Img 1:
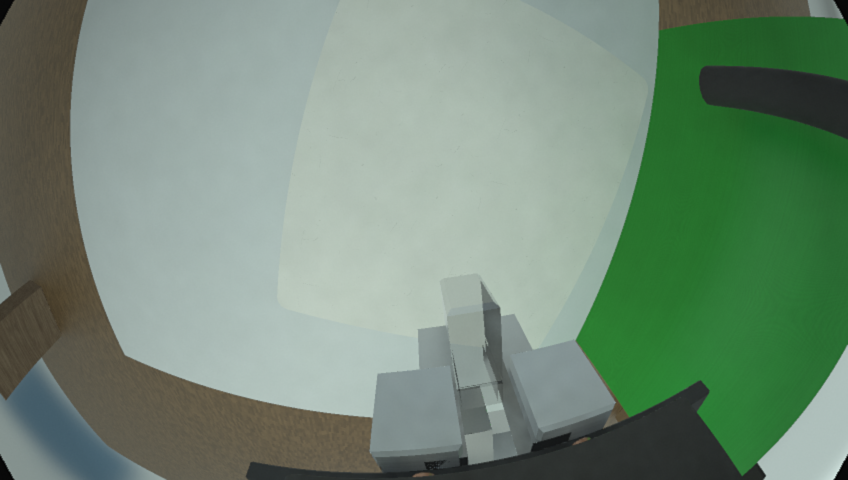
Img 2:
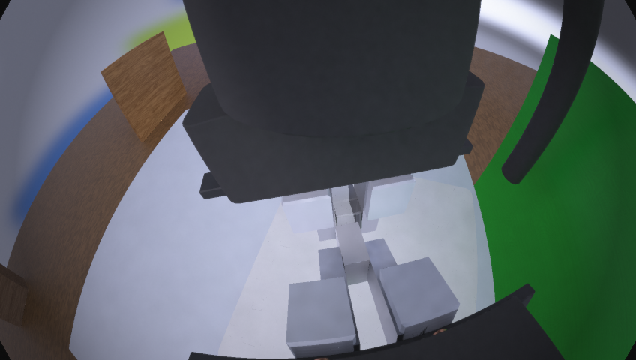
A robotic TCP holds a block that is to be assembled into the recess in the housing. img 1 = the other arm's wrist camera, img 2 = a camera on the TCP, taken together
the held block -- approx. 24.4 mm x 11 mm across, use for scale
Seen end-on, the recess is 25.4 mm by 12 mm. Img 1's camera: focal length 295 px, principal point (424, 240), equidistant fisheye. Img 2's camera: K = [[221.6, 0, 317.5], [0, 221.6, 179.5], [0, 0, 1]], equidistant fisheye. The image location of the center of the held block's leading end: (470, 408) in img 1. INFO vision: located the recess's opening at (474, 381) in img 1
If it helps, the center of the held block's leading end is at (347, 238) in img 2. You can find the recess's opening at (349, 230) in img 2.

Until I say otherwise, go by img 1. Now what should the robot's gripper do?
Shift the block 1.9 mm to the right and 5.7 mm away from the viewer. Then guide it straight in.
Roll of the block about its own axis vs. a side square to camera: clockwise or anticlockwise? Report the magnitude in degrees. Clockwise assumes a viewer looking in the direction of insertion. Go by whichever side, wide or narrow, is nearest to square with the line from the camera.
4° clockwise
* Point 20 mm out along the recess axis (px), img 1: (476, 418)
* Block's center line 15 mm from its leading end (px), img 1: (473, 433)
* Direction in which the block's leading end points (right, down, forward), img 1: [-0.16, -0.96, -0.21]
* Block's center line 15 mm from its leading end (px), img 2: (354, 263)
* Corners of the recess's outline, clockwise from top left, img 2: (336, 218), (359, 214), (359, 241), (339, 244)
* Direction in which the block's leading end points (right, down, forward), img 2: [-0.14, -0.64, 0.76]
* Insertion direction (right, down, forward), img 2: [-0.11, -0.64, 0.76]
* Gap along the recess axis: 8.2 mm
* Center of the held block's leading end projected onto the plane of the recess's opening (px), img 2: (344, 225)
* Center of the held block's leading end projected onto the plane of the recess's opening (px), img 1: (469, 392)
